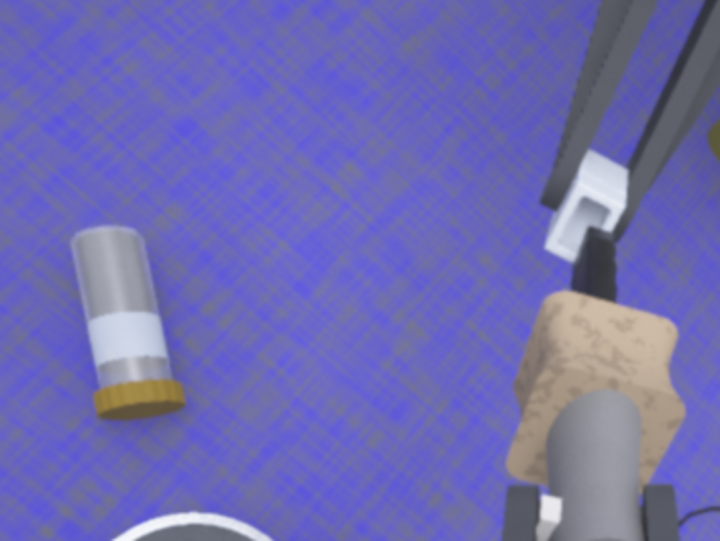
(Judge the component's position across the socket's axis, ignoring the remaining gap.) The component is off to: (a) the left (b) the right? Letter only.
b
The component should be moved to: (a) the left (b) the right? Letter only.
a
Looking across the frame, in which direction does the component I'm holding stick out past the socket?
To the right.
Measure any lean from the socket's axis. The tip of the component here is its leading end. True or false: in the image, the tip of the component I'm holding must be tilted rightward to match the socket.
True
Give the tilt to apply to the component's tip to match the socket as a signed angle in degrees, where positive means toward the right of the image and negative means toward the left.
+5°
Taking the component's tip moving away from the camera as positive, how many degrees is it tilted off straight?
-11°
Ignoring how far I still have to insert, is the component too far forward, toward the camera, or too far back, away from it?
It's too far back.
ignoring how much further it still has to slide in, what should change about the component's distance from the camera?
make it closer
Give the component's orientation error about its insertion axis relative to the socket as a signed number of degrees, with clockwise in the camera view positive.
-8°
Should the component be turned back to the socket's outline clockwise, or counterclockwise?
clockwise
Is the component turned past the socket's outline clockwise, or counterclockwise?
counterclockwise
